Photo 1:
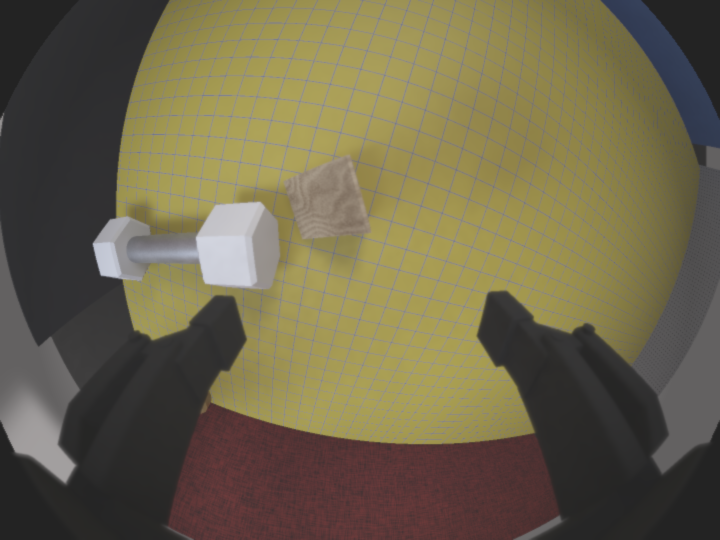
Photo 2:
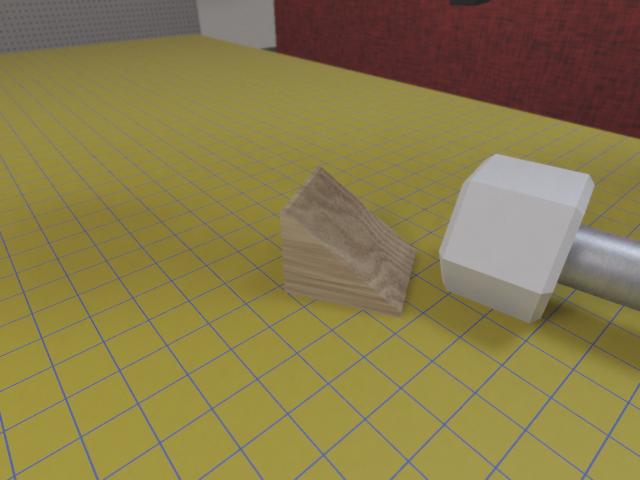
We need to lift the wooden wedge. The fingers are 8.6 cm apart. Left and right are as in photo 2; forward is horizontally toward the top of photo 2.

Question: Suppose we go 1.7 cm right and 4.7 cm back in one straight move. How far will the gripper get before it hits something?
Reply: All the way
